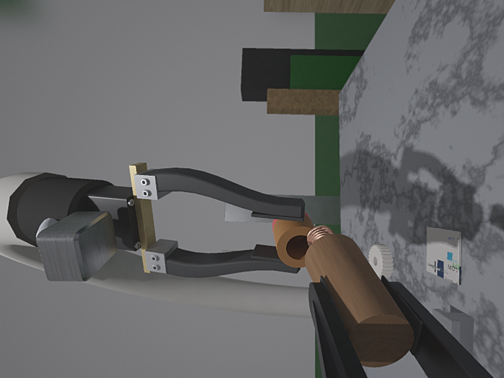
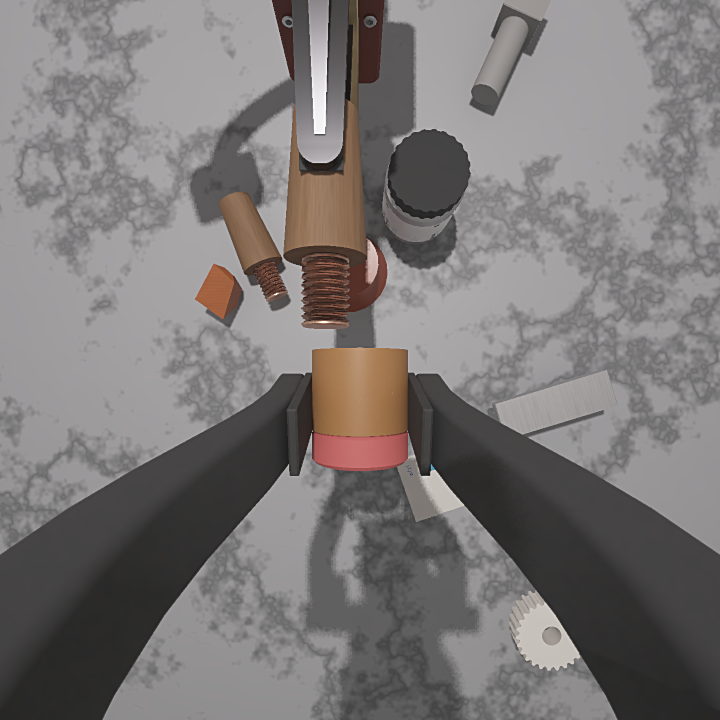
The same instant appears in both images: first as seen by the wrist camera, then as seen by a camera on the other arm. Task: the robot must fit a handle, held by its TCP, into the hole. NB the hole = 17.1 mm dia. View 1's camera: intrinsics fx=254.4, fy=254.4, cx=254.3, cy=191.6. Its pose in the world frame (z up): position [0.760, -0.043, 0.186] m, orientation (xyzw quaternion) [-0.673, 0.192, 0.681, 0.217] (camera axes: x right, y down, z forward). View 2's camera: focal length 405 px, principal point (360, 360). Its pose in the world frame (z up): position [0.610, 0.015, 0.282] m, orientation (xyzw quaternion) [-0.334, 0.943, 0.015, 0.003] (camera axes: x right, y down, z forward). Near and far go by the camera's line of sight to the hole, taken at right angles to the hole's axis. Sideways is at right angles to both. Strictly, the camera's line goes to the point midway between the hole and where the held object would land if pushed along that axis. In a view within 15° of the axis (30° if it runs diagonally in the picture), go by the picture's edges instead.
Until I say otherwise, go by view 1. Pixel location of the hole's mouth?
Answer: (299, 247)
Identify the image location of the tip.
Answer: (320, 237)
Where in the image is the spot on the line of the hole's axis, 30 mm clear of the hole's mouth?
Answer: (311, 278)
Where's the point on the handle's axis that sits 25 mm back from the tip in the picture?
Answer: (334, 261)
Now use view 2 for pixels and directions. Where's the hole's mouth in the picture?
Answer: (359, 350)
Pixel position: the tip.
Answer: (325, 326)
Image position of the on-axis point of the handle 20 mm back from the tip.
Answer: (325, 265)
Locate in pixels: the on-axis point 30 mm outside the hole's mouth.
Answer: (359, 250)
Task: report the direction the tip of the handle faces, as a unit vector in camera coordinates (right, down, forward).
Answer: [0.00, 1.00, -0.02]
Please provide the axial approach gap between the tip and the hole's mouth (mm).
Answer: 8
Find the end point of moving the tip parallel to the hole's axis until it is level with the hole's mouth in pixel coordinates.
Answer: (325, 351)
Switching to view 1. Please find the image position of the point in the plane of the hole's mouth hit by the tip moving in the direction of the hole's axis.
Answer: (316, 231)
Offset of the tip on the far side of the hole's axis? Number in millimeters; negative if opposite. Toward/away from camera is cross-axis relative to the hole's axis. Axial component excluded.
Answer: -6
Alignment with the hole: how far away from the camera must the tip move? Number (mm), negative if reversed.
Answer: 6
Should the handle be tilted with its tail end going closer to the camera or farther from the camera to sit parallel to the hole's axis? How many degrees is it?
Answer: 0°
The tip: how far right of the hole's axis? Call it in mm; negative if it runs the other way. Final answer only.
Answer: 13
